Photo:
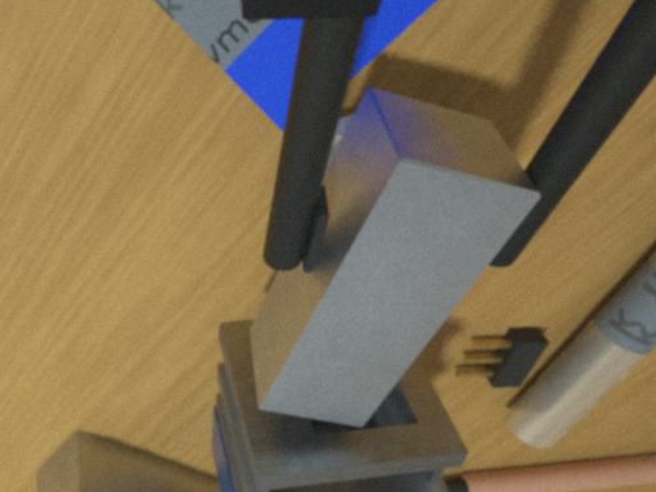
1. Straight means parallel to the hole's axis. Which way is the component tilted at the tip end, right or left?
Left
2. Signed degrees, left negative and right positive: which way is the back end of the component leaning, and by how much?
+16°
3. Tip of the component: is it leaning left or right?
Left.
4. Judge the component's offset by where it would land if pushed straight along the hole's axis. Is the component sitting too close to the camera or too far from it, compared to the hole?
Too close
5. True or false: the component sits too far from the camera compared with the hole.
False
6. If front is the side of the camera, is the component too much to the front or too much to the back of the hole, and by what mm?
Too much to the front, 10 mm.
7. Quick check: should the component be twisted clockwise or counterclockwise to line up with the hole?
counterclockwise
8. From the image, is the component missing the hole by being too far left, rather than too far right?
Yes
